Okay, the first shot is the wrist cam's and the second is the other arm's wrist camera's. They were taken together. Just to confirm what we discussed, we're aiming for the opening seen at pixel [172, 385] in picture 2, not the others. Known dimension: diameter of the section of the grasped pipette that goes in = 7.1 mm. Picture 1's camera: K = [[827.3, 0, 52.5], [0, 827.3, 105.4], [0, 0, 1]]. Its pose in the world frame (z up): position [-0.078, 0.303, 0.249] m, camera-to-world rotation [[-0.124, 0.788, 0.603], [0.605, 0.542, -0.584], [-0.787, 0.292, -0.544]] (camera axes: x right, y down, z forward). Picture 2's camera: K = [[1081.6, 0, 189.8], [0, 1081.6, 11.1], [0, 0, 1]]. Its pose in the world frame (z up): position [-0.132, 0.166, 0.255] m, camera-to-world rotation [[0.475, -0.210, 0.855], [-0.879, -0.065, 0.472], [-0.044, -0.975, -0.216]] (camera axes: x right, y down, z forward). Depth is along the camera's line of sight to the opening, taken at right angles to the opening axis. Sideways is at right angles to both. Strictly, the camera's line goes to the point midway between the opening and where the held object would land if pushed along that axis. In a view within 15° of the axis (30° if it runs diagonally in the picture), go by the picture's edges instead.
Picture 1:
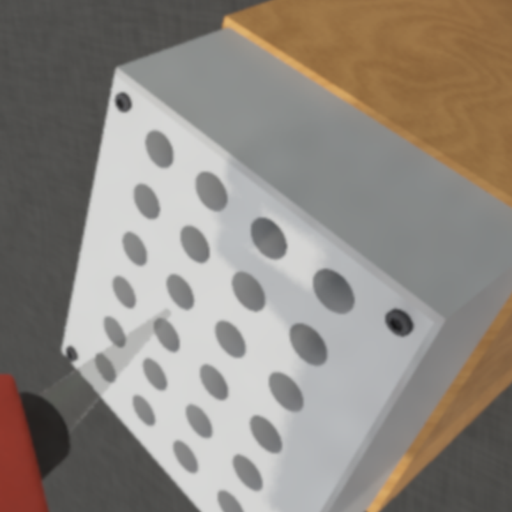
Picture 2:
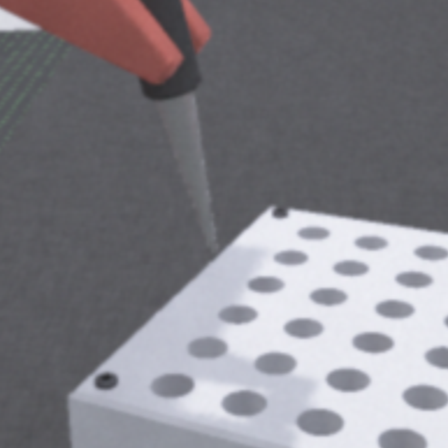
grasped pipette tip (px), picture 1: (167, 311)
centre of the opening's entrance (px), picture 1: (333, 291)
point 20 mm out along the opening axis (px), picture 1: (261, 340)
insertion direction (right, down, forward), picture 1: [0.79, -0.29, 0.54]
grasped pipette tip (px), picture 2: (213, 251)
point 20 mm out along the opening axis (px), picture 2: (167, 291)
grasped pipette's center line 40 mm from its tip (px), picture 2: (161, 44)
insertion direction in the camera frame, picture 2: [0.04, 0.98, 0.22]
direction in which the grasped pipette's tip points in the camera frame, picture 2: [0.23, 0.96, 0.18]
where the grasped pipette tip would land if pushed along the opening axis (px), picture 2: (220, 406)
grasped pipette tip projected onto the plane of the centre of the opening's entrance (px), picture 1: (287, 239)

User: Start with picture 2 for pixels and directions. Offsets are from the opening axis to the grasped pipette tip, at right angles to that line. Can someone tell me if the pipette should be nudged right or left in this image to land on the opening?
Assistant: It should be nudged left.

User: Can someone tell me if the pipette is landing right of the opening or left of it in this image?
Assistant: It's landing right of it.

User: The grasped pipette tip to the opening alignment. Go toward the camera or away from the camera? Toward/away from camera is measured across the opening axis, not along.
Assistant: away

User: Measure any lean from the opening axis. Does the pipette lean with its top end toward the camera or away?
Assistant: away

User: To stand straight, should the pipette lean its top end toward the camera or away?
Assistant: toward
